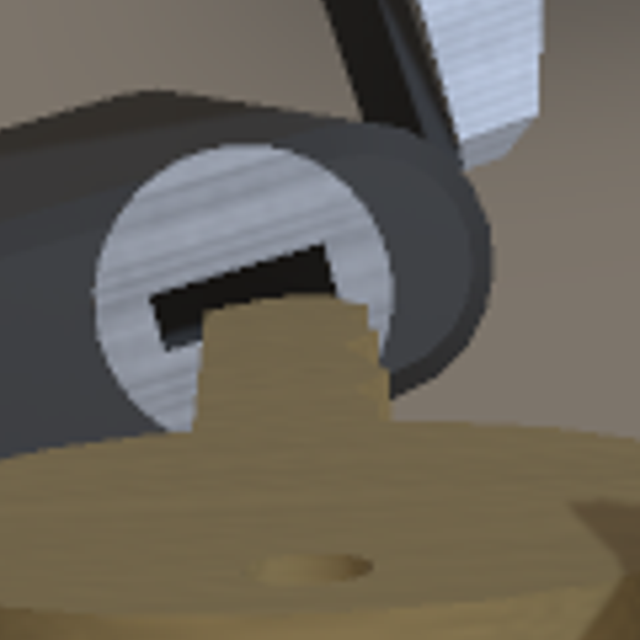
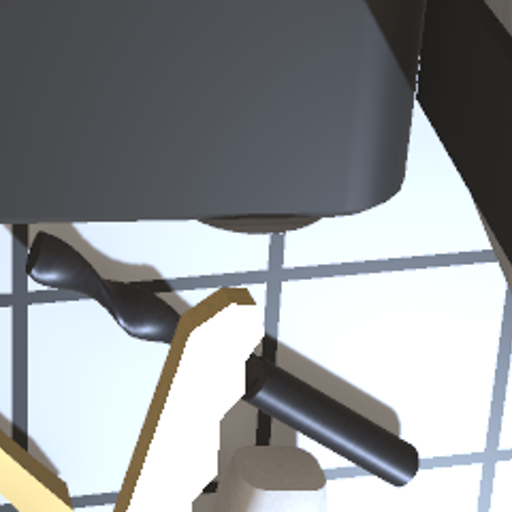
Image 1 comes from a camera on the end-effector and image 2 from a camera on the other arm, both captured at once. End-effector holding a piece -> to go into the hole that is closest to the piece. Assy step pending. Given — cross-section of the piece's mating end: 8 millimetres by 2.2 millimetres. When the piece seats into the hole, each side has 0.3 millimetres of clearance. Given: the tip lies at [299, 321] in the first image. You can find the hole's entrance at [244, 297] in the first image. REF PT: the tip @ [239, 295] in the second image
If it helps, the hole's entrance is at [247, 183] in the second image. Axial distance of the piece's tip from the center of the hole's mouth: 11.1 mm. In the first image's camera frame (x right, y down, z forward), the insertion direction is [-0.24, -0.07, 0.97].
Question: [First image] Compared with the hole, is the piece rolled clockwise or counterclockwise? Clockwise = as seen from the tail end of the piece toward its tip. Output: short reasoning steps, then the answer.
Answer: Across its tip, its midline runs from [272, 323] to [327, 320]
Matched to the hole, that would run from [273, 329] to [326, 314]
So it's rolled about 13° clockwise
Answer: Clockwise
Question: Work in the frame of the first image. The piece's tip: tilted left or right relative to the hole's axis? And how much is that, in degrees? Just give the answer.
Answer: Right, 12 deg
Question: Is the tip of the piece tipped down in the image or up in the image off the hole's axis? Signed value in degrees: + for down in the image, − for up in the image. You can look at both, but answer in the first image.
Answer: -5
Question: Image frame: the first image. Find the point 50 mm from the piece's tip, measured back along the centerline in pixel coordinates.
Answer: [308, 595]
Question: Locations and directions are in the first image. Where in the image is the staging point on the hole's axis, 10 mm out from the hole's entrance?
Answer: [291, 315]
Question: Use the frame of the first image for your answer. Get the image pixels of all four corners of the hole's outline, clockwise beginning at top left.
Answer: [148, 295], [323, 242], [339, 299], [164, 352]
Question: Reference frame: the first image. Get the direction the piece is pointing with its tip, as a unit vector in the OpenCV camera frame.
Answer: [-0.03, -0.15, 0.99]
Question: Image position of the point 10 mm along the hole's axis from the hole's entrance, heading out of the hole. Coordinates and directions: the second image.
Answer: [239, 287]
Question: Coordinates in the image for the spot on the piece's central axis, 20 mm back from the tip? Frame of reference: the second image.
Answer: [172, 477]
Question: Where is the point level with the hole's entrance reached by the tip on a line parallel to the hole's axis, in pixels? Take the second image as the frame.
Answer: [248, 182]
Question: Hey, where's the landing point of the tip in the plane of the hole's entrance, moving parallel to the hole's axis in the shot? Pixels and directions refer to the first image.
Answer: [247, 301]
